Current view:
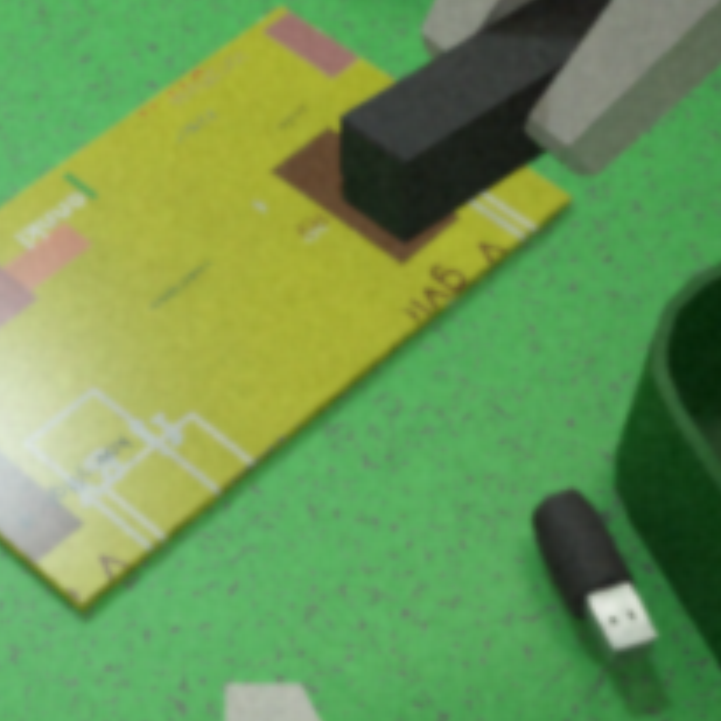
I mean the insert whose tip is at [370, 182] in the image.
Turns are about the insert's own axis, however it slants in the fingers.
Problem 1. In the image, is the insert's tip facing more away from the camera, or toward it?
toward
